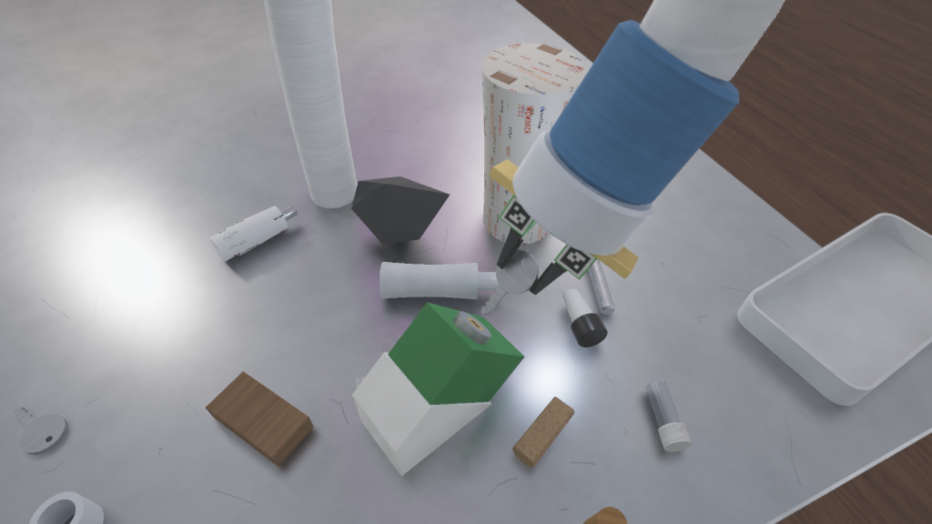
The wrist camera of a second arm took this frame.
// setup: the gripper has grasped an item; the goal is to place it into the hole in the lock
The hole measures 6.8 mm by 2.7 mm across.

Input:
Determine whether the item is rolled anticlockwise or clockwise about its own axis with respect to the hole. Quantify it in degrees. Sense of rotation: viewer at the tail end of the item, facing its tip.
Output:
Unclear from this view: somewhere between 9° clockwise and 34° anticlockwise. A closer look or another angle would help.

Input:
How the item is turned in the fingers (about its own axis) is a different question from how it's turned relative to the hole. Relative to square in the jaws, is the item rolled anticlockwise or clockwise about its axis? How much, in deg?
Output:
Unclear from this view: somewhere between 27° clockwise and 16° anticlockwise. I'd look again from closer, or from another side.

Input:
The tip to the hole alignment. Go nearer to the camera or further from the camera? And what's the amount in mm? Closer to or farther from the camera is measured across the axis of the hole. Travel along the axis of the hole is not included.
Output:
Unclear from this view: somewhere between 7.0 mm nearer and 5.0 mm further. A closer look or another angle would help.

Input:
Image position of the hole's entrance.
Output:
(475, 323)

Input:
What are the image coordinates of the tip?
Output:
(482, 313)

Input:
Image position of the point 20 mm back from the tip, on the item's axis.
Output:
(504, 287)

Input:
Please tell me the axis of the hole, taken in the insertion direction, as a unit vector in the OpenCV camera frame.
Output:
[-0.60, 0.79, 0.14]

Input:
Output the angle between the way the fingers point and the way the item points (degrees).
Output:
26

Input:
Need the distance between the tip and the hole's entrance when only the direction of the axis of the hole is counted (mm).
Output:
7.0

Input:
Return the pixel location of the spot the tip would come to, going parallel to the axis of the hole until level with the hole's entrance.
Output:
(475, 322)

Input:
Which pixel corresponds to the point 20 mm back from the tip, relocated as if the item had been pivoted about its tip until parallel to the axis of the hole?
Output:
(503, 286)

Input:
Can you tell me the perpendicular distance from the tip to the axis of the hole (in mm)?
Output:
3.5
